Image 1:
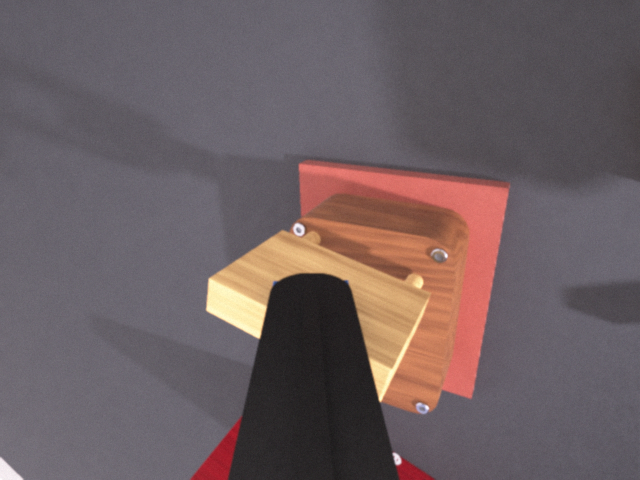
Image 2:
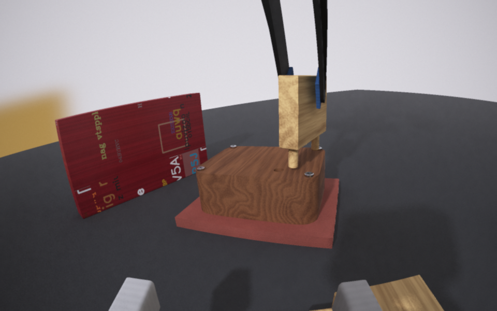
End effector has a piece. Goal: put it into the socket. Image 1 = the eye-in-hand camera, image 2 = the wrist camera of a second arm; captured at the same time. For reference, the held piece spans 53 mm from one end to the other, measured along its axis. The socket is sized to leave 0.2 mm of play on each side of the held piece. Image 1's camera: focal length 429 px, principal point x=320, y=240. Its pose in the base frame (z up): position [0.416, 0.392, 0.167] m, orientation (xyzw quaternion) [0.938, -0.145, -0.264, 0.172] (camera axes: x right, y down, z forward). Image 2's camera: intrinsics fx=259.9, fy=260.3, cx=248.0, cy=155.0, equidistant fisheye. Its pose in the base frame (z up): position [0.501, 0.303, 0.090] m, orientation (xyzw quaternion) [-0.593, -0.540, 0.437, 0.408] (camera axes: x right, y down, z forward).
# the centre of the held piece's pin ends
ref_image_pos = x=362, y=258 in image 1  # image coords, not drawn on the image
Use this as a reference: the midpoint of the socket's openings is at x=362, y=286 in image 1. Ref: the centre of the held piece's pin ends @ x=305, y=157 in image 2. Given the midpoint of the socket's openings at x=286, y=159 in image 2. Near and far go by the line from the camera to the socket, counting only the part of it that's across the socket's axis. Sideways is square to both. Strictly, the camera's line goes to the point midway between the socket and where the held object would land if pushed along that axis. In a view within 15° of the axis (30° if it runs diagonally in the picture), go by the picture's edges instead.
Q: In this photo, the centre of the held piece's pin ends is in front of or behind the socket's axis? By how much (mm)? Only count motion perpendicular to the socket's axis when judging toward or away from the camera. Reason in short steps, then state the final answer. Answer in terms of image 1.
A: Image 1: leading end at x=362, y=258, socket at x=362, y=286
Image 2: leading end at x=305, y=157, socket at x=286, y=159
Let g be the gap along the axis, d the offset away from image 1's camera, and s the offset to the right in image 1
s ≈ -6.4 mm
In image 1 it looks -8.1 mm out along the axis: 0.61 g + 0.79 d + 0.03 s = -8.1
In image 2 it looks 0.8 mm out along the axis: 0.95 g + 0.22 d - 0.22 s = 0.8
Solving: g = 2.0 mm, d = -11.6 mm
Answer: 11.6 mm in front
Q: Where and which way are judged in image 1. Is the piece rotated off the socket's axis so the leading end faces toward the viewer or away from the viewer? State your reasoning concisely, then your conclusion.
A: If it were straight, the piece would be seen about 35° from end-on
It's seen about 32° from end-on
Its tail end leans 35 - 32 = 3° toward the viewer, so its leading end points away from the viewer
Answer: Away
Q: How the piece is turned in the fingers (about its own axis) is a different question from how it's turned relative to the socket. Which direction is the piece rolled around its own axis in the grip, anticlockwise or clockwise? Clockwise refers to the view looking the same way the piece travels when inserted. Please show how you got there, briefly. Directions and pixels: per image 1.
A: Across its leading end, its midline runs from x=308, y=235 to x=422, y=283
Square in the fingers, that would run from x=307, y=246 to x=425, y=271
So it's rolled about 12° clockwise
Answer: Clockwise
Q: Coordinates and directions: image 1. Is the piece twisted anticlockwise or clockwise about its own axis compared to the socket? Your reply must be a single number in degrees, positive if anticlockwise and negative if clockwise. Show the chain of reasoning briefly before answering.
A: Across its leading end, its midline runs from x=308, y=235 to x=422, y=283
Matched to the socket, that would run from x=307, y=246 to x=425, y=271
So it's rolled about 12° clockwise
Answer: -12
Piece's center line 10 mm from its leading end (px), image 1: x=352, y=269
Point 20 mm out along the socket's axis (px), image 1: x=341, y=314
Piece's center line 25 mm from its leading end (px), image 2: x=306, y=119
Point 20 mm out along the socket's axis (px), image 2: x=284, y=130
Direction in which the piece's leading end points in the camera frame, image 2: [0.04, 0.95, 0.30]
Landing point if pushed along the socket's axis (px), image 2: x=305, y=160
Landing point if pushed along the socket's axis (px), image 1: x=364, y=255
